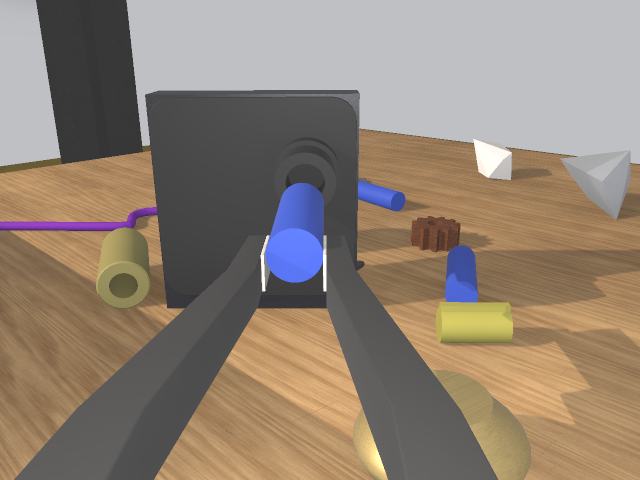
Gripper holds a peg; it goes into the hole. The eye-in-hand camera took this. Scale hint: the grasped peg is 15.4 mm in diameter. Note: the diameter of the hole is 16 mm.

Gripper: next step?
It's lined up and straight, so push it straight in.
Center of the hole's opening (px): (305, 183)
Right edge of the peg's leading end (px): (324, 204)
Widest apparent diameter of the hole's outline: 39 px
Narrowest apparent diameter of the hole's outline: 38 px
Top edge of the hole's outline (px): (305, 163)
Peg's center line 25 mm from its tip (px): (299, 225)
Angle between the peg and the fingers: 0 degrees
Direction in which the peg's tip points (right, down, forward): [0.01, -0.33, 0.95]
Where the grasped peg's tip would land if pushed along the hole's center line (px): (305, 183)
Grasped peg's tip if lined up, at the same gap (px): (302, 204)
